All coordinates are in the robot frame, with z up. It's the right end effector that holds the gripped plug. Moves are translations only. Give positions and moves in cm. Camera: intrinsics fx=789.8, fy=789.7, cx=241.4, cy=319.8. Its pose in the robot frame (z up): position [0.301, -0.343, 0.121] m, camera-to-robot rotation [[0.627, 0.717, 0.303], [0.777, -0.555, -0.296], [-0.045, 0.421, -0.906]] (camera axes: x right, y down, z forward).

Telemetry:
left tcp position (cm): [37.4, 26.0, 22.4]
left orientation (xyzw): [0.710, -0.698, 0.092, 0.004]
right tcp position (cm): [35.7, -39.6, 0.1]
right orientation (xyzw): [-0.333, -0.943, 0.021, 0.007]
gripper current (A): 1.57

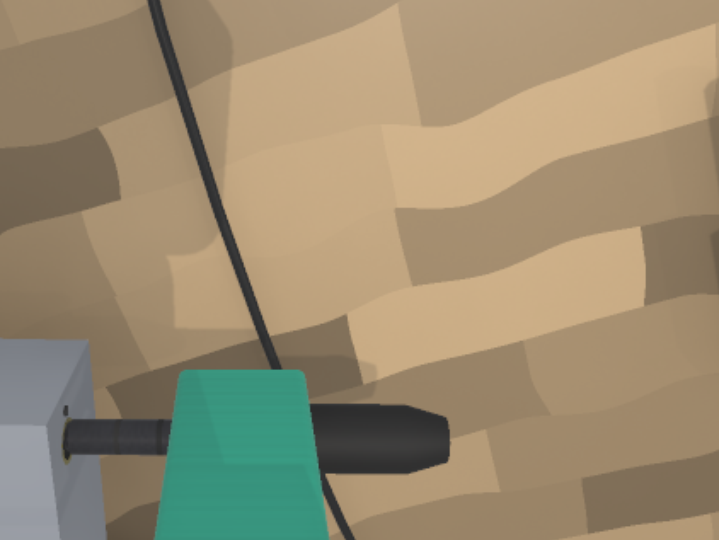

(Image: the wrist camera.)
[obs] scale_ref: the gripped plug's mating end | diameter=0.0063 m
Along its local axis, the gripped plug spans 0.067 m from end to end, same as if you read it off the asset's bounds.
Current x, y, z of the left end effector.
[37.4, 26.0, 22.4]
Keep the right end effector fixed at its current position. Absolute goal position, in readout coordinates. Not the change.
[35.7, -39.6, 0.1]
